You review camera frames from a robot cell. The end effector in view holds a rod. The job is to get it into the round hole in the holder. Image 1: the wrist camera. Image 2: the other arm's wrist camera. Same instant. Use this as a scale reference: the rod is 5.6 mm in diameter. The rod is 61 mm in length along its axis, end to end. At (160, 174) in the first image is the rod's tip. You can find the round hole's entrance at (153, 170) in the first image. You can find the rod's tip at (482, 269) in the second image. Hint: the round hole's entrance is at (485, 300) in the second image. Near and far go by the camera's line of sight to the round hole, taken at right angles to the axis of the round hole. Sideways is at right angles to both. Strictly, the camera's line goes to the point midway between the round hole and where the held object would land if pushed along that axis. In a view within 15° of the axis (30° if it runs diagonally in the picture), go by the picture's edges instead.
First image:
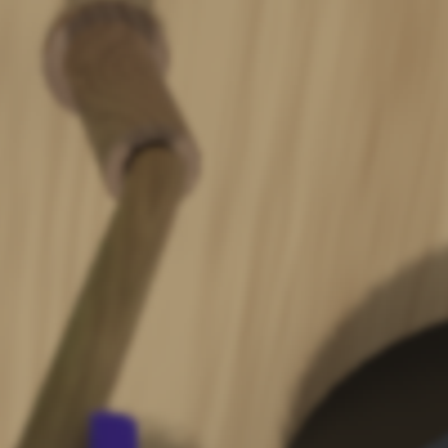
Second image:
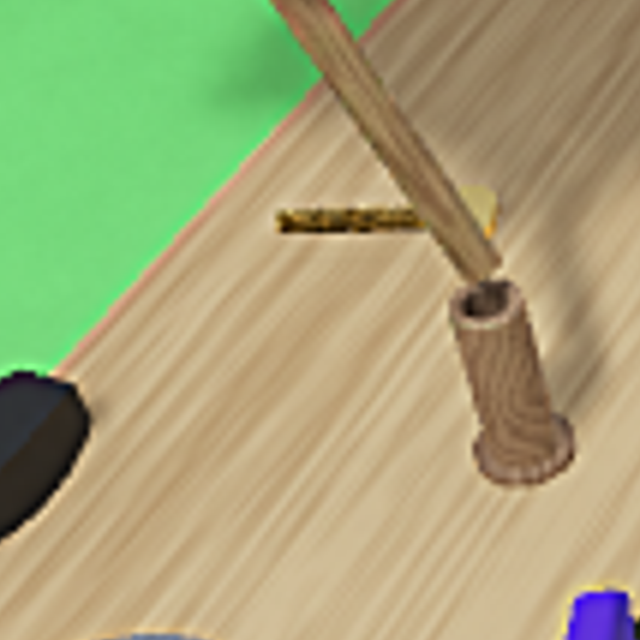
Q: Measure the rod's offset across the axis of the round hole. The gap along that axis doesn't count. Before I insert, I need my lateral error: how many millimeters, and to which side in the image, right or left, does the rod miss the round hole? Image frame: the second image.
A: 0.7 mm, right
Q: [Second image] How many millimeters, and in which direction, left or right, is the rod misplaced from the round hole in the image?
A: 0.7 mm, right
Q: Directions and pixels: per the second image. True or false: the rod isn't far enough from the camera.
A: False
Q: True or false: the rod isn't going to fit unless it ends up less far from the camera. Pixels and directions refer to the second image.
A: True
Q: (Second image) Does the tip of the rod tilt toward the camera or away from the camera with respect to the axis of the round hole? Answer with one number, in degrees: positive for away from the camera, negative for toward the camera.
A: -12
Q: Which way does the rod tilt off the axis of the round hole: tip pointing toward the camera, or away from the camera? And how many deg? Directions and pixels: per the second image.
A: 12° toward
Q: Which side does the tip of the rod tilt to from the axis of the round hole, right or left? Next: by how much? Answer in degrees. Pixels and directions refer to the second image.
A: 17° right
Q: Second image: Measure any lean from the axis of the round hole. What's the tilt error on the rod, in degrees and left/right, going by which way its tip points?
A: 17° right
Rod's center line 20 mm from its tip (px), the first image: (120, 277)
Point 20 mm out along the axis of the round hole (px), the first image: (196, 272)
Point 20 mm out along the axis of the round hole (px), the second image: (451, 175)
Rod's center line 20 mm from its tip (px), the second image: (396, 142)
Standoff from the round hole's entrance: 3.9 mm
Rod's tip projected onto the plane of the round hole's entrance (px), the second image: (489, 292)
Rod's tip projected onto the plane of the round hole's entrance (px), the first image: (152, 156)
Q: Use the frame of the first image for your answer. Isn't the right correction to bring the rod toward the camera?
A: No
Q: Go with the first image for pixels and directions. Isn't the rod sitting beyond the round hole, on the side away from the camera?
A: No
